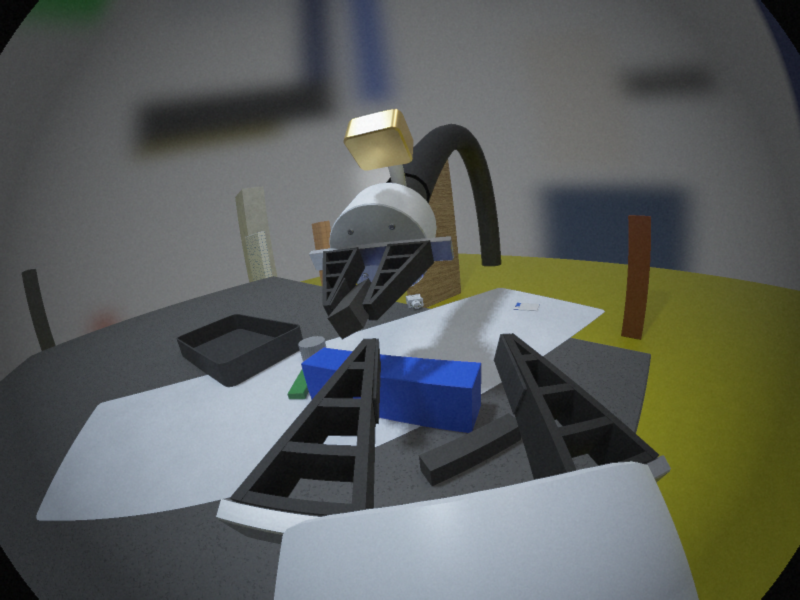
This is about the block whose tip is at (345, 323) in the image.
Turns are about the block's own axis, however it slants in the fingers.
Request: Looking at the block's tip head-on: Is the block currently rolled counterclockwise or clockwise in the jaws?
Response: Counterclockwise

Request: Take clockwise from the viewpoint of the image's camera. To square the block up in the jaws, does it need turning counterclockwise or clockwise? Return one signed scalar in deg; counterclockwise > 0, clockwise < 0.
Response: -24

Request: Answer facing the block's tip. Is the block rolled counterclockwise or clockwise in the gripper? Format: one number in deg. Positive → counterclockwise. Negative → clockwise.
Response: +24
